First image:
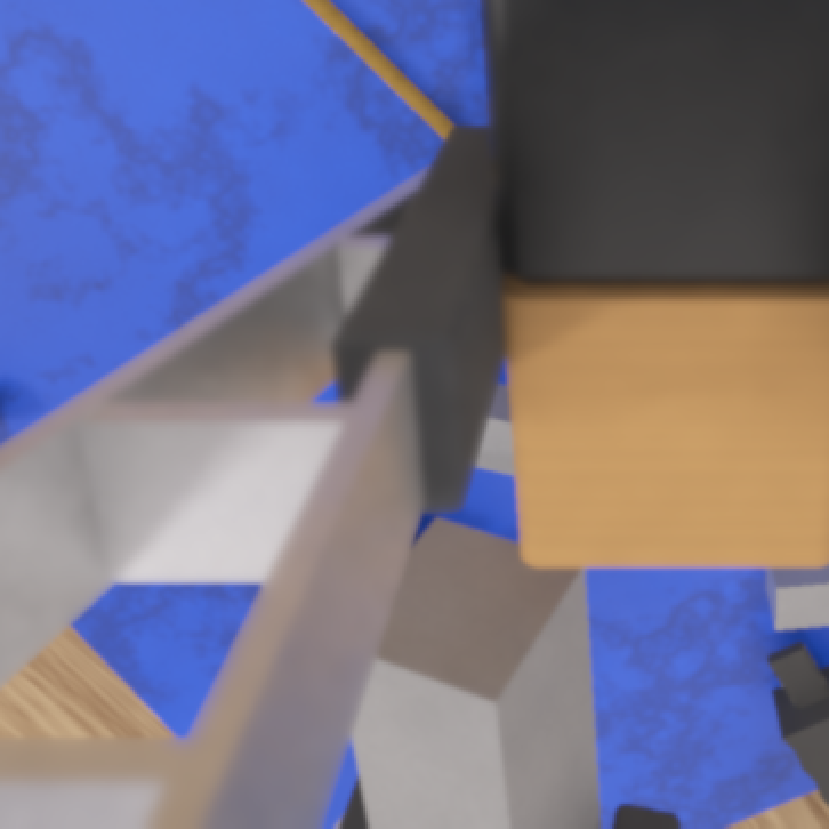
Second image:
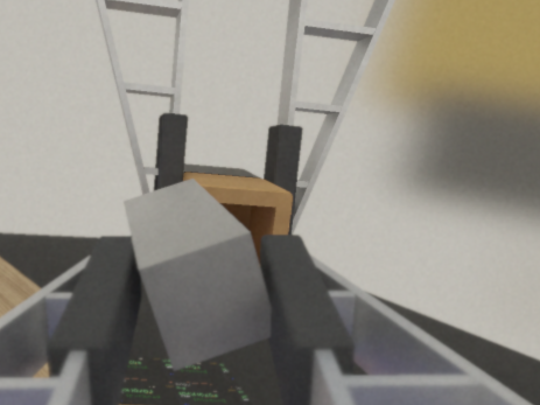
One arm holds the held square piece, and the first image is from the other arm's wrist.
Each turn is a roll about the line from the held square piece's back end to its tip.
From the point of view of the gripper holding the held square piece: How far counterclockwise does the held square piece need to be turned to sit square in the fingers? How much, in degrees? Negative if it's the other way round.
-16
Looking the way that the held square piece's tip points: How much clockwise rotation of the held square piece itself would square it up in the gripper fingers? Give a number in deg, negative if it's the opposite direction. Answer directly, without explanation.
+16
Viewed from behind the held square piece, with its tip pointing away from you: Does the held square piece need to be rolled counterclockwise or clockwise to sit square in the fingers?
Clockwise
